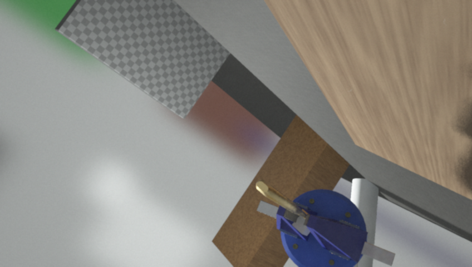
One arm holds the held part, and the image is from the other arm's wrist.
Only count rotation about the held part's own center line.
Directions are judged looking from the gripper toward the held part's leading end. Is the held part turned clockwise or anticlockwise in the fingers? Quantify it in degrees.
anticlockwise, 19 degrees
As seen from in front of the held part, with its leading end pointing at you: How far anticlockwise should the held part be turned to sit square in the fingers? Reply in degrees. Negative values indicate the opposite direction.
19
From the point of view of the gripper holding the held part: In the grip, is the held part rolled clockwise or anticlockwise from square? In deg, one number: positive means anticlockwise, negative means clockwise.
19
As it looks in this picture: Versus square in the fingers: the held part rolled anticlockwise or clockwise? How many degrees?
clockwise, 19 degrees
